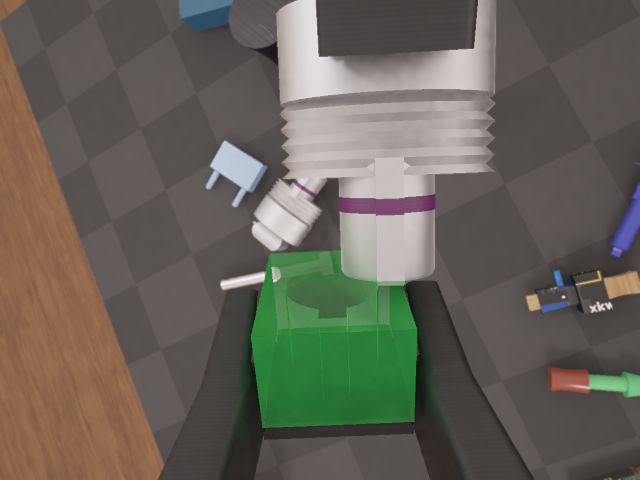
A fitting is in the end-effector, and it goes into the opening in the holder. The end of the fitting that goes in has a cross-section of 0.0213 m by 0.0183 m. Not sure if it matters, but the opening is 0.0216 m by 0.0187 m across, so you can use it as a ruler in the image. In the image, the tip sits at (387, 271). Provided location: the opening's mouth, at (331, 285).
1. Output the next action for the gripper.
Swing the fitting's back end 14.5 degrees closer to the camera, pivoting on its tip. Twist it 4.5 degrees counterclockwise, as seen from its back end. Move the fitting 11 mm left and 1 mm closer to the camera. Then slide it straight in.
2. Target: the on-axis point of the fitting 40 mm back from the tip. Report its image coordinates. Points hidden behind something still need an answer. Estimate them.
(384, 61)
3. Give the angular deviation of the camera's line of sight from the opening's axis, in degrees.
61.8 degrees
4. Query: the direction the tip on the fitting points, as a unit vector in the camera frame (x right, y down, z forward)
[0.04, 0.99, 0.14]
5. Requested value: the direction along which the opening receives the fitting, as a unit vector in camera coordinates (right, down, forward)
[0.05, 0.92, 0.39]
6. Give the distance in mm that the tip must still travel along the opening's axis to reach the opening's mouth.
2 mm
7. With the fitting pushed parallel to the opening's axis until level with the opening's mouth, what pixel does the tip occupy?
(387, 281)
